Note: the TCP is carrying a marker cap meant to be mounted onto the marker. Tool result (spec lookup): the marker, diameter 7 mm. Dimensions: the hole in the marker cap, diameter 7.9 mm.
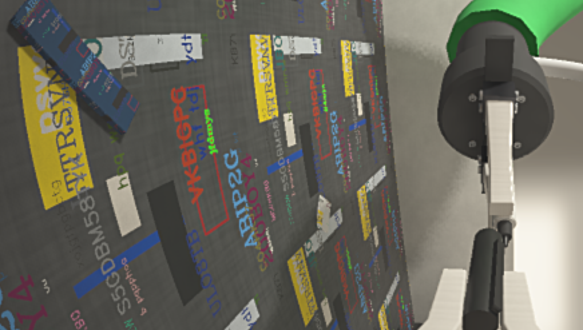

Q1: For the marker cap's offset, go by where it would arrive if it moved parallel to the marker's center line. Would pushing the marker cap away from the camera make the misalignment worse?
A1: No

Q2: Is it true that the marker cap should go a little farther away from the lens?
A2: Yes

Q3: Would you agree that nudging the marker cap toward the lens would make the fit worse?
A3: Yes

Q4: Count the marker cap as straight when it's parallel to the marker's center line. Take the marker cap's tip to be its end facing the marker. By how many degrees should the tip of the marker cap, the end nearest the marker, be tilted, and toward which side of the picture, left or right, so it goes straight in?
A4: 3° to the left

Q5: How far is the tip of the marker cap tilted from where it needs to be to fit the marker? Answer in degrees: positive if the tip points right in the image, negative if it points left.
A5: +3°

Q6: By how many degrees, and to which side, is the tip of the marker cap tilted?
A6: 3° to the right

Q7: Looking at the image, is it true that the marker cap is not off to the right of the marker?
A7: Yes

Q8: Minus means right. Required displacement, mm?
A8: -7.1 mm

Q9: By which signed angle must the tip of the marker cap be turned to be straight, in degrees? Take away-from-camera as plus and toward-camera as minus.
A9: -19°

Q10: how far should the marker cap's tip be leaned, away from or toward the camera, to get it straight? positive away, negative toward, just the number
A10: -19°

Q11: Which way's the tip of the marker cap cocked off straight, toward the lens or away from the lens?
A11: Away
